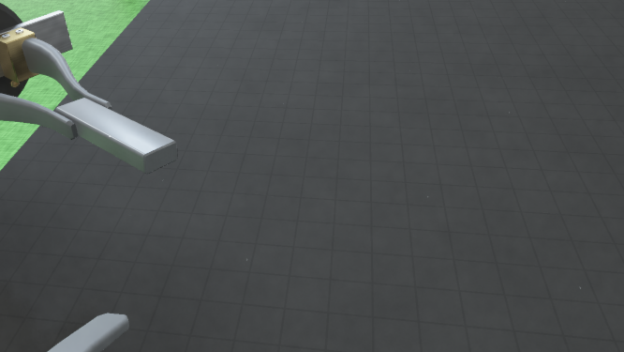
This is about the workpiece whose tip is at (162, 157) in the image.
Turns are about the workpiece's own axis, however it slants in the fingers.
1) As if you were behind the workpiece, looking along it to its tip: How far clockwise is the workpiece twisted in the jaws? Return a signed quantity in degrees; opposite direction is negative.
-5

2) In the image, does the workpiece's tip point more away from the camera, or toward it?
toward
